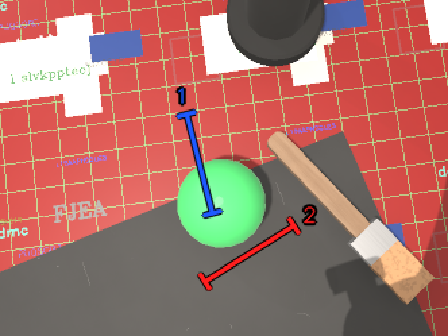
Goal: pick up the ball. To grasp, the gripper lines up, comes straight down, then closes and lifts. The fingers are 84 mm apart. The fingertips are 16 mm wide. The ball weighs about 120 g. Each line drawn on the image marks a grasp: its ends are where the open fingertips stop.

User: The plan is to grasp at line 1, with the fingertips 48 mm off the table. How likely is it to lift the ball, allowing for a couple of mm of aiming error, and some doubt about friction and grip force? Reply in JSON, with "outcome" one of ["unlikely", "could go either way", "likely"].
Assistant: {"outcome": "unlikely"}
